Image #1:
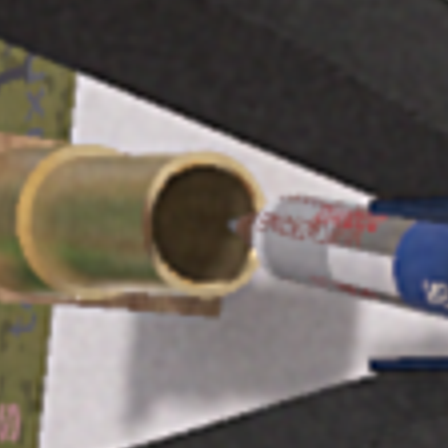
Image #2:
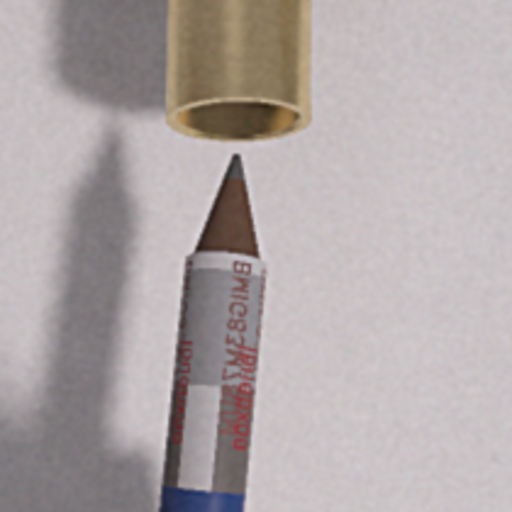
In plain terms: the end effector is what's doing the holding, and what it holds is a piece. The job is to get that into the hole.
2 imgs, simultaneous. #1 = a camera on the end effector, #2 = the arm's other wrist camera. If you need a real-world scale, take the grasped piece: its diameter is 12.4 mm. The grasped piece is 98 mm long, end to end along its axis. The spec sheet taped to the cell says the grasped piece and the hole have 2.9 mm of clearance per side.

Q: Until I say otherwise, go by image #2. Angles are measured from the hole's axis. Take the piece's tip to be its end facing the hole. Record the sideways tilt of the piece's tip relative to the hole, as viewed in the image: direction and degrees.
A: Right, 5°
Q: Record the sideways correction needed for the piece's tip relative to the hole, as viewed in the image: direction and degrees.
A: Left, 5°
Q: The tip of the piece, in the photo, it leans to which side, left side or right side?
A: right
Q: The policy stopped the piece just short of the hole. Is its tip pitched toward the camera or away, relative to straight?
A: Its tip is pitched away from the camera.
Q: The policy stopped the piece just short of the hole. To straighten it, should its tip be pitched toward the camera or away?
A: Its tip should be pitched toward the camera.
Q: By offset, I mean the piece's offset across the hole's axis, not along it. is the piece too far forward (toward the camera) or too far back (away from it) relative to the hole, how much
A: too far back, 1.4 mm
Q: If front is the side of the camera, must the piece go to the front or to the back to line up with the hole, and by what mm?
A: To the front, 1.4 mm.
